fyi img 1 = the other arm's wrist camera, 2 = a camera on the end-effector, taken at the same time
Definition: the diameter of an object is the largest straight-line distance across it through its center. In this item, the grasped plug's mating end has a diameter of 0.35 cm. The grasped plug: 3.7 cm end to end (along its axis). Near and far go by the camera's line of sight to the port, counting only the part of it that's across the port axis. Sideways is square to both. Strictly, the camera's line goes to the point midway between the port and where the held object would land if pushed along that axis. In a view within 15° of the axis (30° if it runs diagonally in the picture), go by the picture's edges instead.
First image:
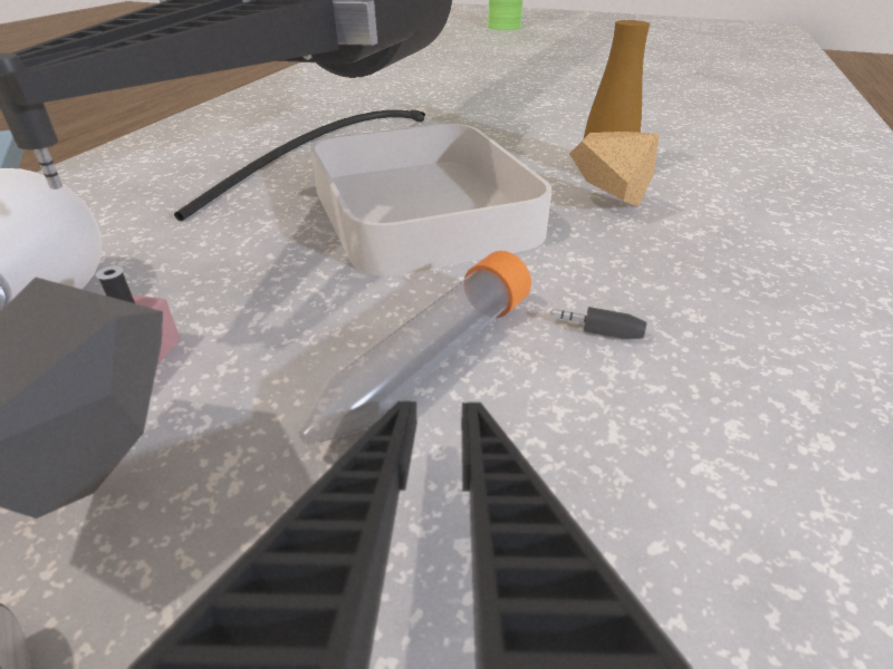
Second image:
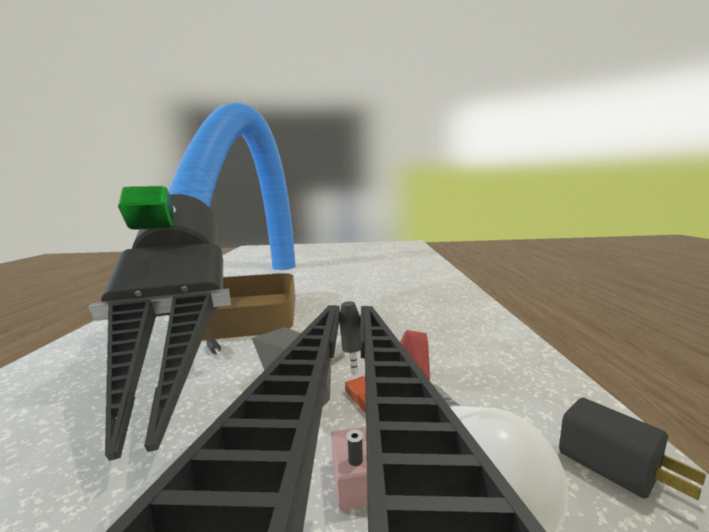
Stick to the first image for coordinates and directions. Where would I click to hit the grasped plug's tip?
x=56, y=188

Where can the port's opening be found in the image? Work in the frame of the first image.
x=109, y=272

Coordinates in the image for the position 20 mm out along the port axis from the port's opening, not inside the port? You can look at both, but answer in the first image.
x=87, y=219

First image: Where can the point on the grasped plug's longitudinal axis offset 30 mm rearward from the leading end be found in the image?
x=13, y=84

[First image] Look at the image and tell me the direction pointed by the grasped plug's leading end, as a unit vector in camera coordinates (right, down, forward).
[-0.05, 0.77, 0.64]

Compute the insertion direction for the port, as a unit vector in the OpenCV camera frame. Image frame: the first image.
[-0.01, 0.79, 0.61]

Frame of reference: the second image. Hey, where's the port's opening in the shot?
x=354, y=435

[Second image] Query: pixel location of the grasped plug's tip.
x=354, y=373

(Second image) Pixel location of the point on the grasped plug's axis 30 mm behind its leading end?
x=349, y=317

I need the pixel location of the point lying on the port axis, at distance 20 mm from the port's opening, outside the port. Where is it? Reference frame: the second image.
x=353, y=401

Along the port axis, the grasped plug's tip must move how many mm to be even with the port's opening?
32.4 mm

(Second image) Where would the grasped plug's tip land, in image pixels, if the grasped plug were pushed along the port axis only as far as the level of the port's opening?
x=356, y=429

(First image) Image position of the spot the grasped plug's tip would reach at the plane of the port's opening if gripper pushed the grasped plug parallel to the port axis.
x=96, y=278

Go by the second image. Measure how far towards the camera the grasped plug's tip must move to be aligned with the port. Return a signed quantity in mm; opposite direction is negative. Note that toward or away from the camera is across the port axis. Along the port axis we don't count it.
4.5

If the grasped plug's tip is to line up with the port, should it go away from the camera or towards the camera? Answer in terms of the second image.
Towards

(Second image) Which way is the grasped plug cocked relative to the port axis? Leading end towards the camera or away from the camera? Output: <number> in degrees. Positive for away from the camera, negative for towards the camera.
-1

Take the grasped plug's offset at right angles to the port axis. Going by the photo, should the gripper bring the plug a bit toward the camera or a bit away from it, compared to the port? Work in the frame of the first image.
A bit away from the camera, 1.8 mm.

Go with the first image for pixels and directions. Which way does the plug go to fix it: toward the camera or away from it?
Away from the camera, 1.8 mm.
